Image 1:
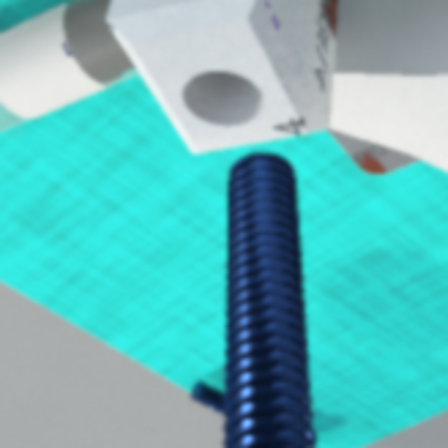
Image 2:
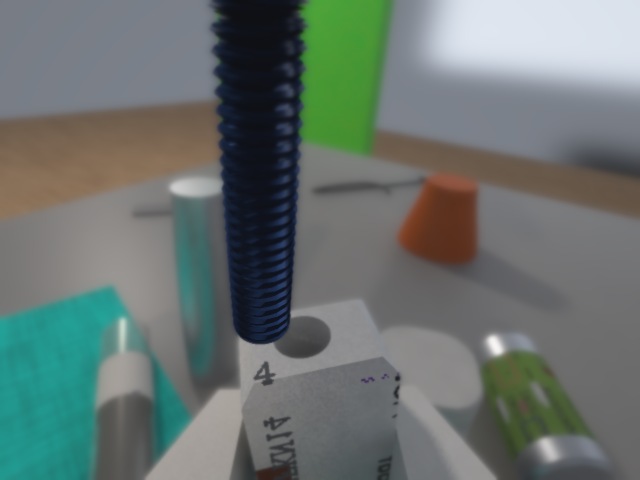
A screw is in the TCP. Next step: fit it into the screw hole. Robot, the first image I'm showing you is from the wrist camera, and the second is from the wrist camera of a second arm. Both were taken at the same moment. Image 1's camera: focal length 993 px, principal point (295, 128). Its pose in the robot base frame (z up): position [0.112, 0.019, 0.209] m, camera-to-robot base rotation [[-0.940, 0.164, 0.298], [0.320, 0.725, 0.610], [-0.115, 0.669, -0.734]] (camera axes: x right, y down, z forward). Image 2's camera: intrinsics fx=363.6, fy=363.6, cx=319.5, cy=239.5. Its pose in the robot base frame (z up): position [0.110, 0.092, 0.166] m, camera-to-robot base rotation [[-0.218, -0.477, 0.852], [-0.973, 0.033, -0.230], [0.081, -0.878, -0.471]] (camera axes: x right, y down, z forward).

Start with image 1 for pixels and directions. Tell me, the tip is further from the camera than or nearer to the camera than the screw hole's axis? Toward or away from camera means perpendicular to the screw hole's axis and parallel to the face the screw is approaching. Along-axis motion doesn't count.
Further
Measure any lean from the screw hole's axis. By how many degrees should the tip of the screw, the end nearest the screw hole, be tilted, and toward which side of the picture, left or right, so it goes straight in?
5° to the right
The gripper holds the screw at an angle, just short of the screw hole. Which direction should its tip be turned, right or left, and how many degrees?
Right, 5 degrees
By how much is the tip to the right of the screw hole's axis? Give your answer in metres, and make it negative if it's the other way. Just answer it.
+0.0055
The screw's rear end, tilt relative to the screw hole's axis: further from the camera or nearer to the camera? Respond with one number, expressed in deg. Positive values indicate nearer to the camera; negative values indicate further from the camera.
+9
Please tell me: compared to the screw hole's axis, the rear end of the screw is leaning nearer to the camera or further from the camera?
Nearer
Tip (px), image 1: (262, 175)
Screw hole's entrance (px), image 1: (222, 99)
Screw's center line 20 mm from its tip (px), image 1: (265, 319)
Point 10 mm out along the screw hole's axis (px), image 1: (211, 169)
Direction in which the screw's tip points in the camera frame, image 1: [-0.04, -0.65, 0.76]
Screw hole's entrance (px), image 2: (301, 335)
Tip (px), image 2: (262, 322)
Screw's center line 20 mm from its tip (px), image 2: (261, 197)
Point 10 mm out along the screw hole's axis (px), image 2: (297, 284)
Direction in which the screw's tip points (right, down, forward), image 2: [-0.09, 0.79, 0.60]
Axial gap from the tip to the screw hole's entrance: 0.0071 m
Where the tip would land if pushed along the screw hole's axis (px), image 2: (267, 358)
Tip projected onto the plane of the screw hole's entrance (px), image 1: (267, 126)
